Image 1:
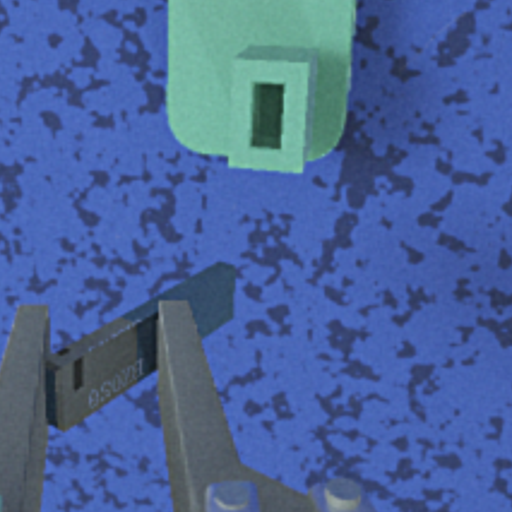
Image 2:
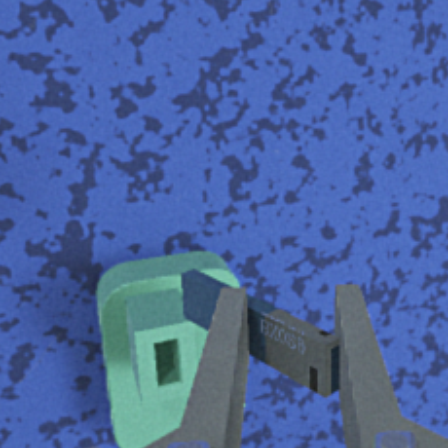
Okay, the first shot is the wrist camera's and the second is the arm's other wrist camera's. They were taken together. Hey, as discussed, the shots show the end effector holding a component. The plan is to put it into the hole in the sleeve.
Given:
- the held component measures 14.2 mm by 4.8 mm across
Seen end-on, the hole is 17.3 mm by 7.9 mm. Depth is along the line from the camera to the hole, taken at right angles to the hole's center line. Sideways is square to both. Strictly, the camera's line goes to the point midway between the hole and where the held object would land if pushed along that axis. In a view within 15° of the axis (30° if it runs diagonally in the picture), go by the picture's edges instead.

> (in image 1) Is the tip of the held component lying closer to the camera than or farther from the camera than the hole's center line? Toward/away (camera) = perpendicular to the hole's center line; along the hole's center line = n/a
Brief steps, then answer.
Image 1: tip at (228, 288), hole at (267, 116)
Image 2: tip at (187, 292), hole at (167, 363)
Let g be the gap along the axis, d the offset away from image 1's camera, and s the offset to the right in image 1
s ≈ 11.7 mm
In image 1 it looks 40.1 mm out along the axis: 0.26 g + 0.96 d - 0.11 s = 40.1
In image 2 it looks -17.2 mm out along the axis: 0.54 g - 0.68 d - 0.49 s = -17.2
Solving: g = 24.6 mm, d = 36.4 mm
Answer: farther
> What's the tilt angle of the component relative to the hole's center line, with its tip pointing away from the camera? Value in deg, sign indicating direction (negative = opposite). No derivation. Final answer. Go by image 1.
-10
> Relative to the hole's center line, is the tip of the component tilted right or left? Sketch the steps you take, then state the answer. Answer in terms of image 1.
Tip at (228, 288)
50 mm back along its center line: (87, 375)
If it were straight, that would be at (177, 400)
The difference has a component of 91.8 px left
At about 5.21 px/mm, that's 91.8 / 5.21 = 17.6 mm
Its rear end leans asin(17.6 / 50) = 21° that way, so its tip points right
Answer: right
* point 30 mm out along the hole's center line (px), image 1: (248, 145)
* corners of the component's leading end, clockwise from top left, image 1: (224, 263), (234, 266), (233, 312), (223, 308)
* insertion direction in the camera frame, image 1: [0.26, -0.29, 0.92]
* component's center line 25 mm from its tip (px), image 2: (240, 320)
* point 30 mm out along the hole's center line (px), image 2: (185, 413)
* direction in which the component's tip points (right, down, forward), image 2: [-0.75, -0.20, 0.64]
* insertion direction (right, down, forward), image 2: [-0.43, -0.27, 0.86]
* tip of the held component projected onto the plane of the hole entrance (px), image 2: (171, 260)
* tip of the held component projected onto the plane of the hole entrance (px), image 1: (246, 250)
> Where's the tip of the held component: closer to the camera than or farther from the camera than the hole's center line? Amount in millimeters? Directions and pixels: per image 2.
35.7 mm closer
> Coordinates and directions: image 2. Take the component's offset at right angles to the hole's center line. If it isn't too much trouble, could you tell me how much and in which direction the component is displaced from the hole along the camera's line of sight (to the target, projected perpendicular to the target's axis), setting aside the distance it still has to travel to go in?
35.7 mm toward the camera
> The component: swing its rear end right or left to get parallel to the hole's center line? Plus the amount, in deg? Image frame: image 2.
22° left
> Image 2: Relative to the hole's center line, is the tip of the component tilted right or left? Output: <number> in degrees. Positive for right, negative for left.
-22
